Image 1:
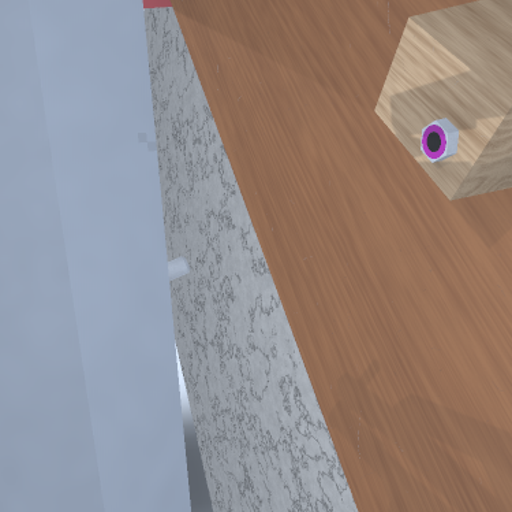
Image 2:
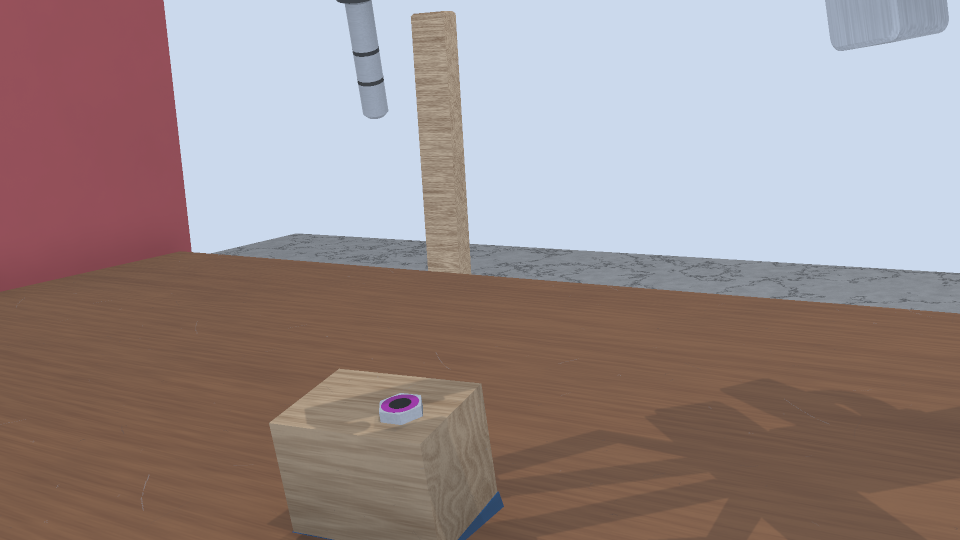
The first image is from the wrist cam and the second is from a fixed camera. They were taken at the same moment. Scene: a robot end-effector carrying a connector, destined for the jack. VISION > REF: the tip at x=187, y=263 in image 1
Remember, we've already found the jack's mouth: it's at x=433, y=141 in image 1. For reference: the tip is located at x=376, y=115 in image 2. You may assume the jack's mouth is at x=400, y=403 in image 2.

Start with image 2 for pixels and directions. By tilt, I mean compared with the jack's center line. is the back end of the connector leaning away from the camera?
no

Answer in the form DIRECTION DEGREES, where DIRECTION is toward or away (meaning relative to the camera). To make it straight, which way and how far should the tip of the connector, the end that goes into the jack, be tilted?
toward 13

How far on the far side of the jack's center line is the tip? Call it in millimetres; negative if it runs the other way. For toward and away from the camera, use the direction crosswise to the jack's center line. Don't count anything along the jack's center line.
-21.8

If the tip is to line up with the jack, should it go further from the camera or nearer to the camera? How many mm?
21.8 mm further
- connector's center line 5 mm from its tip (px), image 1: x=174, y=269
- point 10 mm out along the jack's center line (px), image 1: x=403, y=148
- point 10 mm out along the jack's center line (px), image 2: x=394, y=372
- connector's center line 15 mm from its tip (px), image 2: x=367, y=57
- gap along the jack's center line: 89.1 mm
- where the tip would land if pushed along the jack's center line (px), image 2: x=430, y=433
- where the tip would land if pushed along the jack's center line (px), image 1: x=446, y=208

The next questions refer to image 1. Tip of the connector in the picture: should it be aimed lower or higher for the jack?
lower

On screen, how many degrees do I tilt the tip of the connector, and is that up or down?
12°, down

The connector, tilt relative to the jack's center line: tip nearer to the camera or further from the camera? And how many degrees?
3 degrees nearer
